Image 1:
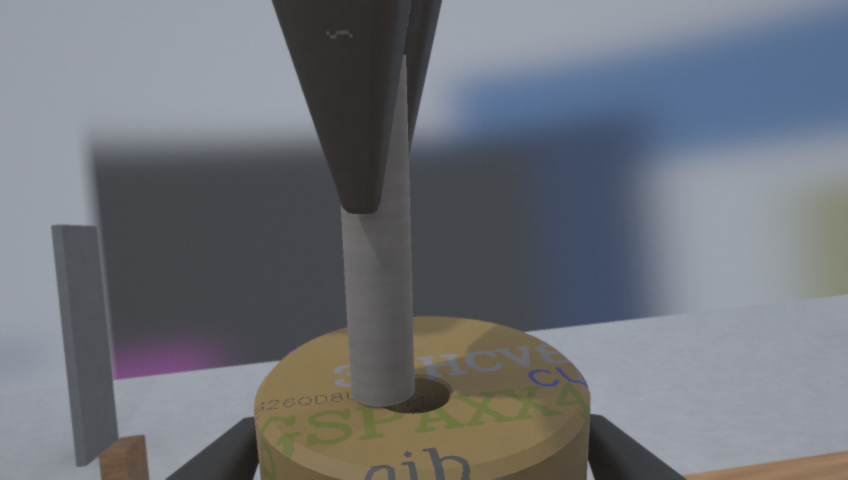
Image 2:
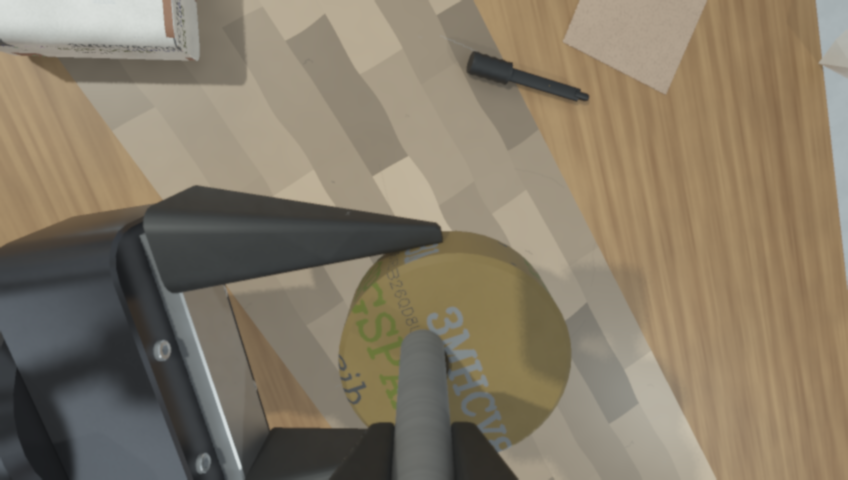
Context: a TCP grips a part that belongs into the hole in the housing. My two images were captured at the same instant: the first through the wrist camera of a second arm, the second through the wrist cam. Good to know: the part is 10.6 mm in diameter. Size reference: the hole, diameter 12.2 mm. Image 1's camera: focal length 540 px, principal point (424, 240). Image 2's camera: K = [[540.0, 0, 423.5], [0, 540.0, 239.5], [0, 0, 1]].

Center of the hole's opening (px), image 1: (413, 392)
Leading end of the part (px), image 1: (383, 389)
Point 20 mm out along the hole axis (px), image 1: (410, 277)
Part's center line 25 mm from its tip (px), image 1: (377, 244)
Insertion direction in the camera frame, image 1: [0.02, 0.97, 0.22]
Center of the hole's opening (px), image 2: (425, 366)
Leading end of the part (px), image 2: (422, 349)
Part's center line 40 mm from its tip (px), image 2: (423, 461)
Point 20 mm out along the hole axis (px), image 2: (425, 415)
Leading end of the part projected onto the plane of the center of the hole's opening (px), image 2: (422, 348)
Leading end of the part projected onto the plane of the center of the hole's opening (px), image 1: (383, 392)

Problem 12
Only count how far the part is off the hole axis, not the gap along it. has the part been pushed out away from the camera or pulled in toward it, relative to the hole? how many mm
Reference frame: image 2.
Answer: pulled in toward the camera, 5.0 mm

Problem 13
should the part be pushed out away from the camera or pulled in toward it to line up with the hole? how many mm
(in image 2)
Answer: pushed out away from the camera, 5.0 mm

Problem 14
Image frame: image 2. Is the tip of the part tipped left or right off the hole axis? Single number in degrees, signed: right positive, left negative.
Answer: 0

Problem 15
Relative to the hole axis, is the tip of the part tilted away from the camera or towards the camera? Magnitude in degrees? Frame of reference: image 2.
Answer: 0 degrees

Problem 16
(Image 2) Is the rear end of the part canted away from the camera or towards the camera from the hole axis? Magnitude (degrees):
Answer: 0 degrees

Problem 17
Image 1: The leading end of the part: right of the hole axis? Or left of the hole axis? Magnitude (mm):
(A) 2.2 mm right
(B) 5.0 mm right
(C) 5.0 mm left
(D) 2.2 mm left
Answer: C
